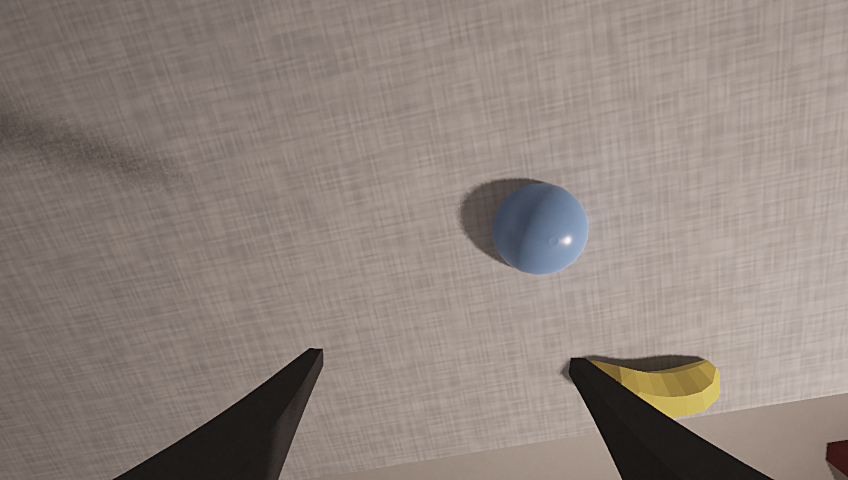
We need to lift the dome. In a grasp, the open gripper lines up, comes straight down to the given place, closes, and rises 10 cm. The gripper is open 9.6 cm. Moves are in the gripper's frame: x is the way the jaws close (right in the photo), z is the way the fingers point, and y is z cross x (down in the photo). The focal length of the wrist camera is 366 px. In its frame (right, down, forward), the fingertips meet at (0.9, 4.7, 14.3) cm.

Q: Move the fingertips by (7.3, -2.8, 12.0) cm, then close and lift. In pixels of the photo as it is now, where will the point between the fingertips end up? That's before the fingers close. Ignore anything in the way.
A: (545, 226)

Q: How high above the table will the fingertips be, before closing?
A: 1.0 cm

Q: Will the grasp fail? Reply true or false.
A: false
